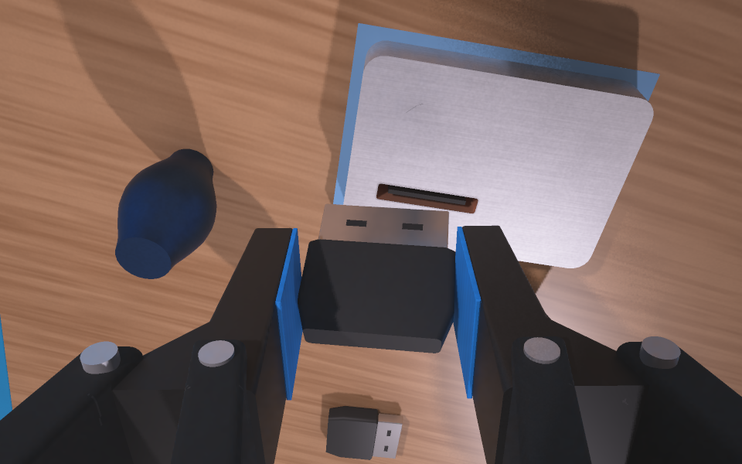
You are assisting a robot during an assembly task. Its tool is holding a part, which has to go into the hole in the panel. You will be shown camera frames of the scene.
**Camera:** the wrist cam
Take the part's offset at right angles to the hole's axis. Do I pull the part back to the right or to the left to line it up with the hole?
right
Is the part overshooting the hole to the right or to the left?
left
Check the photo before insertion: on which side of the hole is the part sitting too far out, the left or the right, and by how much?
The left, 9.4 mm
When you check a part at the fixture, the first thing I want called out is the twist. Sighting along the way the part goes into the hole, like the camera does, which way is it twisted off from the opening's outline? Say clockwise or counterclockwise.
counterclockwise
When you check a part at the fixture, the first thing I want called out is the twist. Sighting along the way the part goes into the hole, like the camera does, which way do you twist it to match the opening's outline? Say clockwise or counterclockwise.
clockwise
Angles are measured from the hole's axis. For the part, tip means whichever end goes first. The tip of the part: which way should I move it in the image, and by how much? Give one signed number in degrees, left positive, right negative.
4.9°
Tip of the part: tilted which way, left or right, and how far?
4.9° to the right
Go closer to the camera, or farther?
Farther.
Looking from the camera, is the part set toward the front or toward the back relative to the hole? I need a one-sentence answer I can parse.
It is set toward the front.
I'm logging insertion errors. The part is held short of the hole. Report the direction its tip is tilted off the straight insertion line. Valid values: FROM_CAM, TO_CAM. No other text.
TO_CAM
